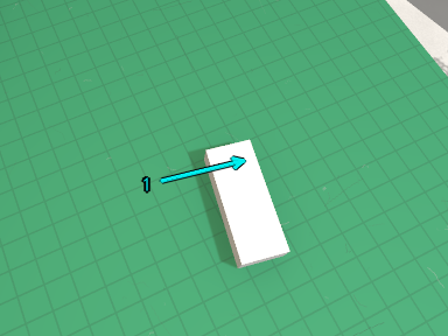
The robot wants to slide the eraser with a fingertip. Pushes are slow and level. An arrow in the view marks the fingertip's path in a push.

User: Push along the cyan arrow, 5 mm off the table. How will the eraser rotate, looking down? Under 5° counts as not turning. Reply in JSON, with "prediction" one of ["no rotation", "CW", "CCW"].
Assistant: {"prediction": "CW"}
